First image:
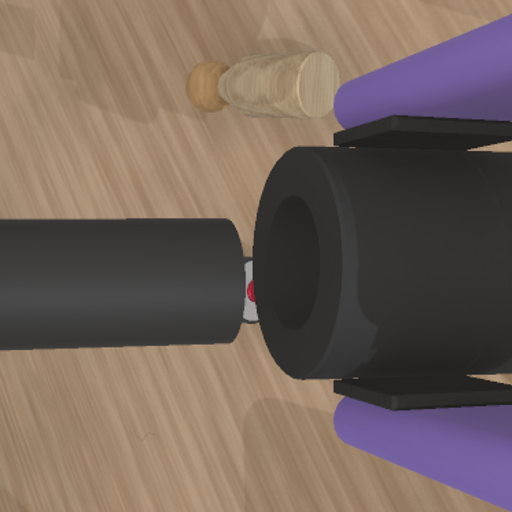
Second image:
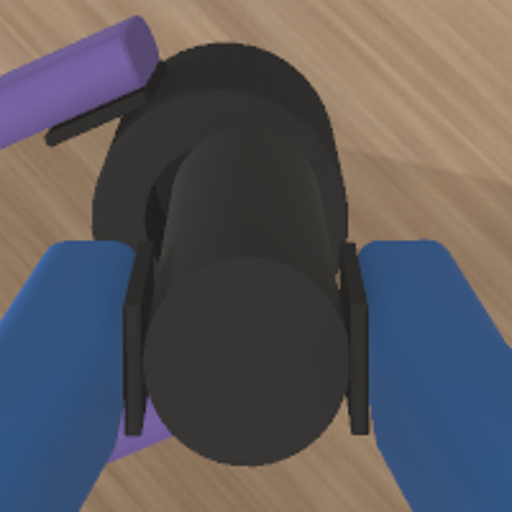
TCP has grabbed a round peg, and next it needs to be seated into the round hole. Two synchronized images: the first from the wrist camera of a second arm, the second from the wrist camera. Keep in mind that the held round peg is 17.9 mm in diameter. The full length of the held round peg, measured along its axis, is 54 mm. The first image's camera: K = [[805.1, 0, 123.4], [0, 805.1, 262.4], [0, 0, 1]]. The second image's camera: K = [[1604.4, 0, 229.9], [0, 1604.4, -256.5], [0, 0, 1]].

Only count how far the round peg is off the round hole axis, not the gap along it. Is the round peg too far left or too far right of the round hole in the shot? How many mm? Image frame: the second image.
Right, 3.1 mm
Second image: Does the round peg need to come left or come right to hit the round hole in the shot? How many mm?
Left, 3.1 mm
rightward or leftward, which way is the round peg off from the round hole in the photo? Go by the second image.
rightward
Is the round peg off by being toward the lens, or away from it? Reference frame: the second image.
Toward the lens, 4.5 mm.
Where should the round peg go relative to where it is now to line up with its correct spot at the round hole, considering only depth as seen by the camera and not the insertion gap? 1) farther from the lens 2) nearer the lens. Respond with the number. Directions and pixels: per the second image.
1
